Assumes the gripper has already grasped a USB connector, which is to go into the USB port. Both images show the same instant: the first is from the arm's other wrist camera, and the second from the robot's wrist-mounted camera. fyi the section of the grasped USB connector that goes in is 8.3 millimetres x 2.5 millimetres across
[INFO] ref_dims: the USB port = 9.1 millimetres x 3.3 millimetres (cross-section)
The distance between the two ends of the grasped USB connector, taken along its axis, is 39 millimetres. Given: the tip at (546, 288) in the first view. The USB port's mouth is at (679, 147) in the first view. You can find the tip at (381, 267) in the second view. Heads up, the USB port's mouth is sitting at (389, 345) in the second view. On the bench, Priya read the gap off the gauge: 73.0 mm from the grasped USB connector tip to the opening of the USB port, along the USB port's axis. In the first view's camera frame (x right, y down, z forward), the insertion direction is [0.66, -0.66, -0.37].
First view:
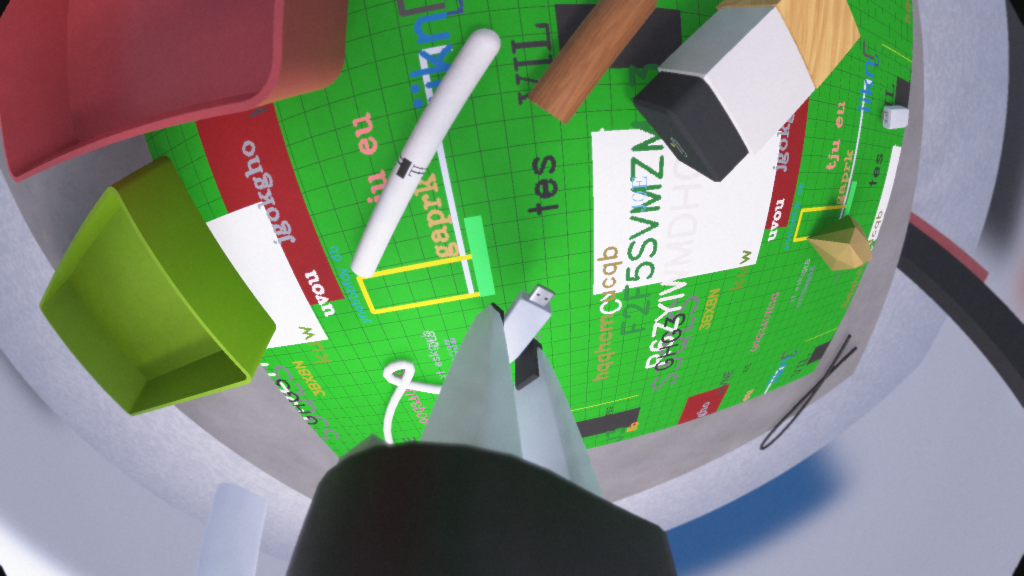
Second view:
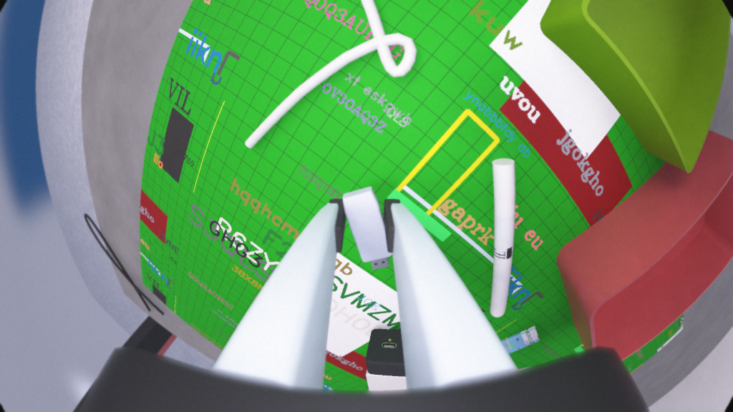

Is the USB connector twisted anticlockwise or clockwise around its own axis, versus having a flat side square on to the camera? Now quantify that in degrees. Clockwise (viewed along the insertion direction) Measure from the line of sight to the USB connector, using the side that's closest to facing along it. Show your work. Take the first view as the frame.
Across its tip, its midline runs from (537, 284) to (555, 293)
Square to the camera, that would run from (538, 282) to (555, 295)
So it's rolled about 20° clockwise
Answer: 20° clockwise
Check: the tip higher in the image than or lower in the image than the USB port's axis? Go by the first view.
lower
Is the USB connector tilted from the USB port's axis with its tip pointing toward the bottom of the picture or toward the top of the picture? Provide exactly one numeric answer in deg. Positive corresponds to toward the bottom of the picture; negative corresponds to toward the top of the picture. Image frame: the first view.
-9
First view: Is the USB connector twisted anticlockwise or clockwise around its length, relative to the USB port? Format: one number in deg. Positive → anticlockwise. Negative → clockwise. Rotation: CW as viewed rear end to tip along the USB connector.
10
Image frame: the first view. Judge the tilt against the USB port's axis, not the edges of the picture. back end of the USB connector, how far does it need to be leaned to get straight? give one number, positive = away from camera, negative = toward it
-7°
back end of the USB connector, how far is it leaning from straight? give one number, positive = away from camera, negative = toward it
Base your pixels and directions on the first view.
+7°
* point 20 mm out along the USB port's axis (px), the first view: (642, 184)
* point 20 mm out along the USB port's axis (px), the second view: (388, 328)
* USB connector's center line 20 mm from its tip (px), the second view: (369, 232)
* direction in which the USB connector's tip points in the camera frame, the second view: [0.28, 0.89, 0.37]
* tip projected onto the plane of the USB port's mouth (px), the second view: (386, 349)
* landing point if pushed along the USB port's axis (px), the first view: (686, 152)
